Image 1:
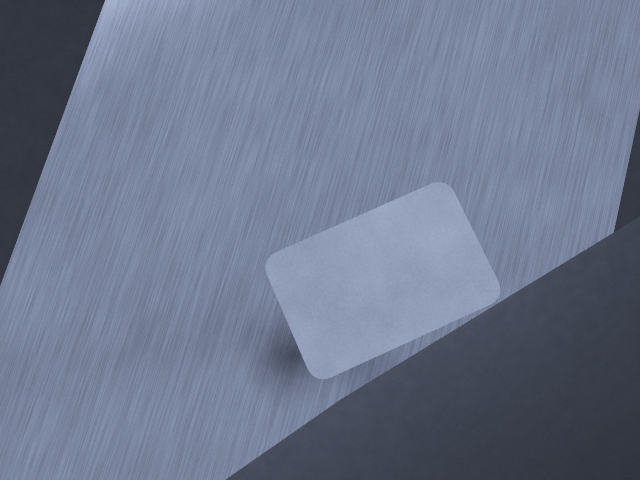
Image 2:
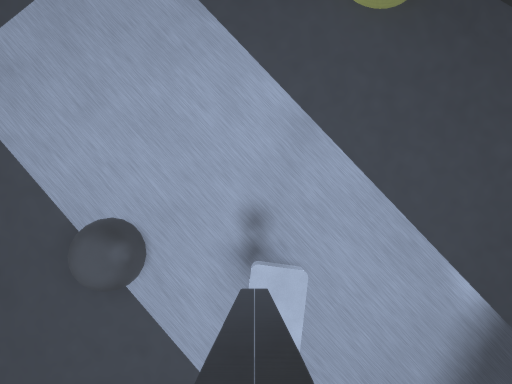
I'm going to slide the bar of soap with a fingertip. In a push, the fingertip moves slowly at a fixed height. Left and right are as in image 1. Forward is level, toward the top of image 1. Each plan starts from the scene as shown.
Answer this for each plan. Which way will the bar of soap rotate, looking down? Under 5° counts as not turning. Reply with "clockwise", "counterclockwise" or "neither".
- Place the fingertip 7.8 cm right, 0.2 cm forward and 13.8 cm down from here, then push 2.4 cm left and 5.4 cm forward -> counterclockwise
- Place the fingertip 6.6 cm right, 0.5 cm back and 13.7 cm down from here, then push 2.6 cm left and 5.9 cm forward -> counterclockwise
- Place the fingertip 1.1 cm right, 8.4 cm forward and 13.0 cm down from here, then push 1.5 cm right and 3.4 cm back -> neither
